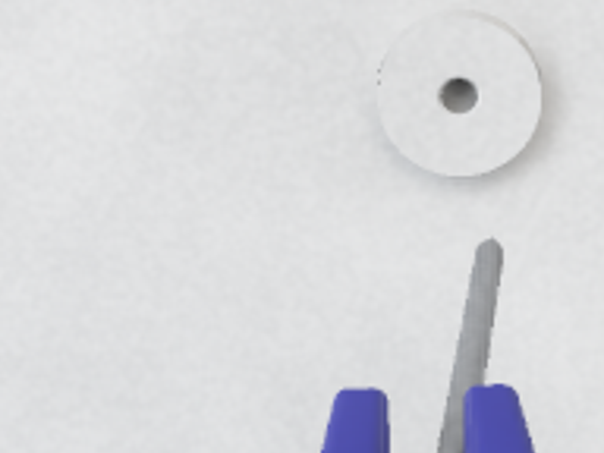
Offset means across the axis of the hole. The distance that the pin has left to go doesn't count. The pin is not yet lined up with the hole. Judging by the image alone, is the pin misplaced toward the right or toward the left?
Toward the right
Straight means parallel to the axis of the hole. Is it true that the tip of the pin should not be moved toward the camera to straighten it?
No
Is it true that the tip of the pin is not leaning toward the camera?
Yes
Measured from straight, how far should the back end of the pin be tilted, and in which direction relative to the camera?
2°, away from the camera
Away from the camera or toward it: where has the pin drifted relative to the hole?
Away from it
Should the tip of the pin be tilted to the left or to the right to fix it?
The tip should be tilted to the left.
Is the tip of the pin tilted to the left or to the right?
The tip is tilted to the right.
